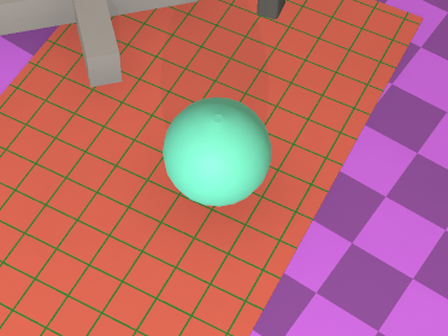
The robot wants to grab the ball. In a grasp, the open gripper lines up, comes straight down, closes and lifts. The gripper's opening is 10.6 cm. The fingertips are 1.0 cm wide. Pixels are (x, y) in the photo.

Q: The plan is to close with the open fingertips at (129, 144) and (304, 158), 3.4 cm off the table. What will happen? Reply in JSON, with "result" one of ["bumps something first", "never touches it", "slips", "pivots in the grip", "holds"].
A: {"result": "holds"}
